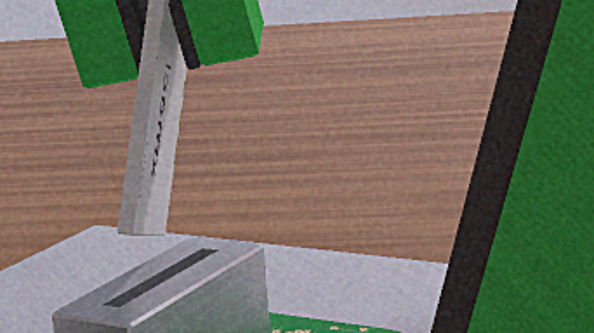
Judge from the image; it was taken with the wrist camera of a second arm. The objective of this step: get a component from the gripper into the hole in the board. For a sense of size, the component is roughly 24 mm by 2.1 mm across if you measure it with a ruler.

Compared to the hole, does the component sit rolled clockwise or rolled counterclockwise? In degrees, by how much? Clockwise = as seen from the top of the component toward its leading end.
counterclockwise, 23 degrees
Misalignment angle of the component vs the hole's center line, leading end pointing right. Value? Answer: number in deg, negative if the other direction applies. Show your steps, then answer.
Leading end at [142, 234]
20 mm back along its center line: [161, 89]
If it were straight, that would be at [129, 90]
The difference has a component of 32.6 px right
At about 7.34 px/mm, that's 32.6 / 7.34 = 4.4 mm
Its top leans asin(4.4 / 20) = 13° that way, so its leading end points left
=> -13
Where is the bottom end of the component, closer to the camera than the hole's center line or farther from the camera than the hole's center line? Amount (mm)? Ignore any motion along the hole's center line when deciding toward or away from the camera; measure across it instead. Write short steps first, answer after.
Leading end at [142, 234], hole at [163, 276]
Gap along the axis ≈ 5.2 mm
Pushed straight in, it lands at [145, 271]
Its miss has a component of 5.8 px farther from the camera
Scale that way ≈ 2.34 px/mm
Offset = 5.8 / 2.34 = 2.5 mm
=> farther, 2.5 mm
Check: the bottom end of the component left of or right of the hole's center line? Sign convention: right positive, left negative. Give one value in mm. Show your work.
Leading end at [142, 234], hole at [163, 276]
Gap along the axis ≈ 5.2 mm
Pushed straight in, it lands at [145, 271]
Its miss has a component of 17.1 px left
Scale that way ≈ 7.38 px/mm
Offset = 17.1 / 7.38 = 2.3 mm
=> -2.3
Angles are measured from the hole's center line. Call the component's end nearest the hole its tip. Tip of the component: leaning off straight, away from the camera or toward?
Toward
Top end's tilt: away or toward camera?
away
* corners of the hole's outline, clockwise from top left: [102, 304], [202, 248], [218, 250], [119, 307]
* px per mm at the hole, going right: 7.4
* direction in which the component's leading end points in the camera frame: [-0.13, 0.98, -0.15]
